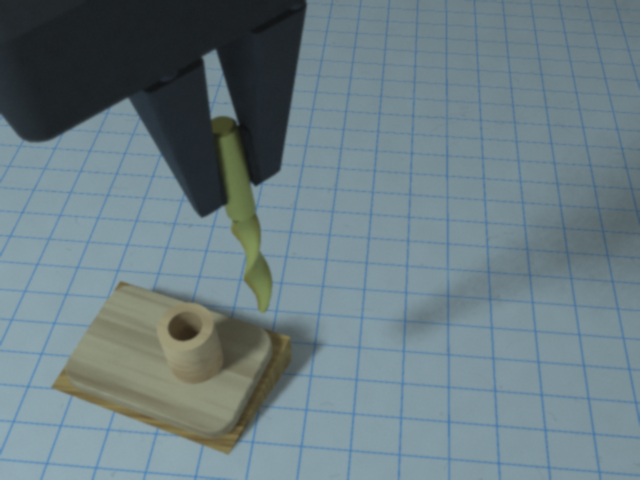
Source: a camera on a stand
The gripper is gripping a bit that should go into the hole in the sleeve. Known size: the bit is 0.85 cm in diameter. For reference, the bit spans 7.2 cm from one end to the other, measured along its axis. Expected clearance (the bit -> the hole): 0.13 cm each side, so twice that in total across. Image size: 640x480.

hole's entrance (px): (185,326)
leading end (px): (263,302)
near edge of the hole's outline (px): (188,340)
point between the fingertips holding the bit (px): (238,191)
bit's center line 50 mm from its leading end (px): (235,185)
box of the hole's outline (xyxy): [167, 311, 202, 341]
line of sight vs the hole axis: 35°
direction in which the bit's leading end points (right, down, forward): [0.12, 0.68, 0.72]
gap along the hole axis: 12.4 mm
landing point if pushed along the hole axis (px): (268,324)
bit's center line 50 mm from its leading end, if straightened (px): (240,198)
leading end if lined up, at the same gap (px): (177,304)
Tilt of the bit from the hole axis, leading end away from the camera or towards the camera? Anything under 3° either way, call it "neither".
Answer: towards
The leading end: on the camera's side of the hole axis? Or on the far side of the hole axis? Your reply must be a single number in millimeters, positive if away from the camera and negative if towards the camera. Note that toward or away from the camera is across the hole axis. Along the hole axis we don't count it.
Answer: -8.2
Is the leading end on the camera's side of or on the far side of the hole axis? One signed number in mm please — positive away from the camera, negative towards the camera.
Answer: -8.2
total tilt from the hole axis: 6°
